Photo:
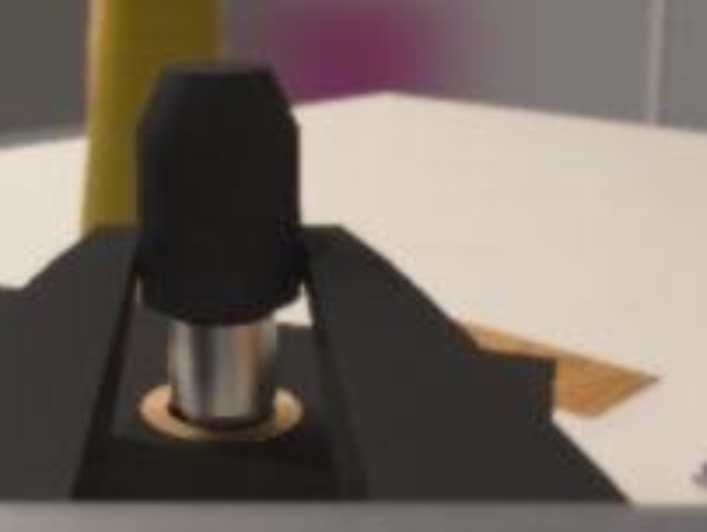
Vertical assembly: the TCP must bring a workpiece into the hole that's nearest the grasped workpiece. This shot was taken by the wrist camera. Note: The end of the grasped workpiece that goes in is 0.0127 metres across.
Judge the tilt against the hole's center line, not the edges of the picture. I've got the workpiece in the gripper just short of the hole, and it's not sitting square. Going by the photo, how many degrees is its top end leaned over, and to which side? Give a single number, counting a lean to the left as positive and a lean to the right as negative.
3°
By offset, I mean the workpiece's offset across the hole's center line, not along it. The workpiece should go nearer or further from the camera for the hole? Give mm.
Further, 3.8 mm.
